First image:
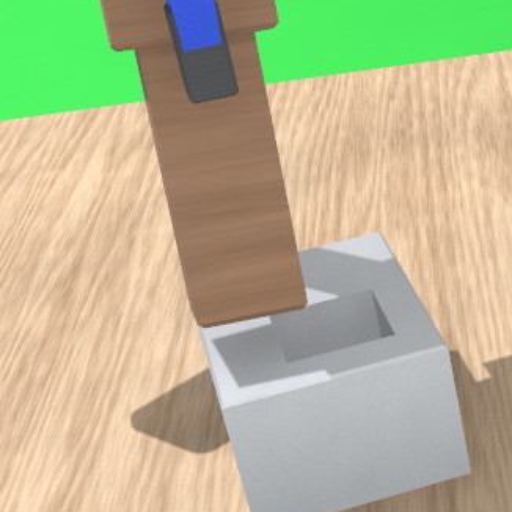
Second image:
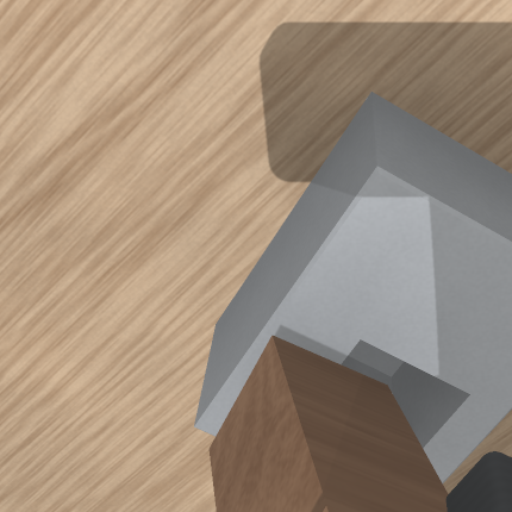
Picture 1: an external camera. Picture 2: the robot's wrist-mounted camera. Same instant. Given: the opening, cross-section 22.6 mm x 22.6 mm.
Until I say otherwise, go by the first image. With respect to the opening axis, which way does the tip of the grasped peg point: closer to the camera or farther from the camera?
Closer
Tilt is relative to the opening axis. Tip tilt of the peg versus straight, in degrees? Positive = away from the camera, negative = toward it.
-17°
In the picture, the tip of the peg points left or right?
left
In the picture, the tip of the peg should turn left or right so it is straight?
right
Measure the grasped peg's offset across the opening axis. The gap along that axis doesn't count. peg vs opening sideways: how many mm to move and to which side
15.4 mm, right
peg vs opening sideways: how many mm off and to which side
15.4 mm, left
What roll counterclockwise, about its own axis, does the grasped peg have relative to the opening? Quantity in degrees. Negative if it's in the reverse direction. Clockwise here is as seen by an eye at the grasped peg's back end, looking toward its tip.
+1
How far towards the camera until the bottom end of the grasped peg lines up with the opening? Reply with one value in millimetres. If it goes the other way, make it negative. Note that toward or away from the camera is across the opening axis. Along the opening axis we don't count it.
-2.3
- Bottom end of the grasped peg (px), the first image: (248, 311)
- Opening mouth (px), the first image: (330, 324)
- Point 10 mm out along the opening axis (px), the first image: (321, 283)
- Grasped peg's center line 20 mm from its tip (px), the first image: (229, 215)
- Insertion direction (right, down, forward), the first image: [0.10, 0.85, 0.52]
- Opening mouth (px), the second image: (380, 410)
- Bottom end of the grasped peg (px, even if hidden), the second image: (298, 412)
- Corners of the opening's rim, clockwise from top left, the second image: (360, 339), (470, 394), (398, 475), (292, 426)
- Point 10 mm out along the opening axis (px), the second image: (382, 451)
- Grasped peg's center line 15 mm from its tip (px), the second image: (314, 461)
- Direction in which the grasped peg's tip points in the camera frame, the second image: [-0.20, -0.28, 0.94]
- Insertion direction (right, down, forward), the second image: [0.00, -0.49, 0.87]
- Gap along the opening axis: 8.5 mm
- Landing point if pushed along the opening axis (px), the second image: (300, 379)
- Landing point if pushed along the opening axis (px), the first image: (258, 346)
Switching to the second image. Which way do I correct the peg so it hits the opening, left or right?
right
